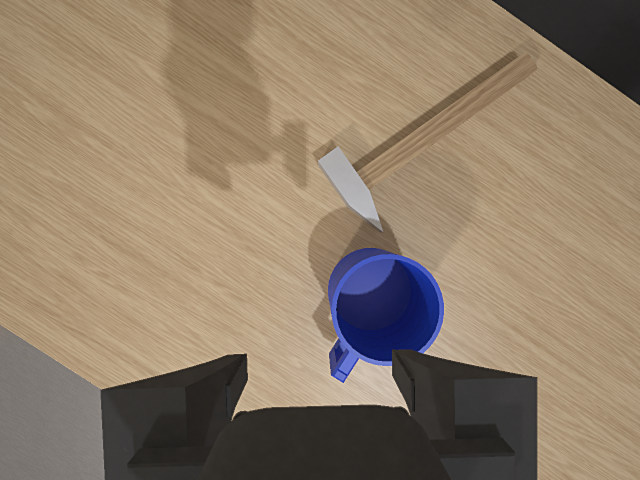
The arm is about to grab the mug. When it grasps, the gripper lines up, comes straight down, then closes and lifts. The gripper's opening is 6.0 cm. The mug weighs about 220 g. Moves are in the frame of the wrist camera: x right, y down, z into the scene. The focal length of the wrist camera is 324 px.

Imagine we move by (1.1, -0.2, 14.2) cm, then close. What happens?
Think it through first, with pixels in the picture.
Open fingertips: (297, 299) and (367, 298)
Their height above the table: 4.8 cm
Way in: clear.
The fingers overlap it by 3.2 cm from their tips.
Width at the pads: 0.4 cm
Once gripped, the pads press on it about 5° from head-on.
Weight: about 220 g
Center of mass: (373, 302), 3.8 cm horizontally from the middle of where it's gripped
The pads can hold that.
Answer: It's held firmly, and lifts cleanly.

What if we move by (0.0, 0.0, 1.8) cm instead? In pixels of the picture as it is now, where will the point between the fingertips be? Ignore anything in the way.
(319, 349)

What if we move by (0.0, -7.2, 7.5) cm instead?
(319, 208)

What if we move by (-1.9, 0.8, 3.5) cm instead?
(283, 353)

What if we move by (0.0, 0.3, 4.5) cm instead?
(319, 337)

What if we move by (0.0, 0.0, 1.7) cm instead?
(319, 350)

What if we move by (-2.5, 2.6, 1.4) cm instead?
(264, 410)

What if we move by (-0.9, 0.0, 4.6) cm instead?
(303, 333)
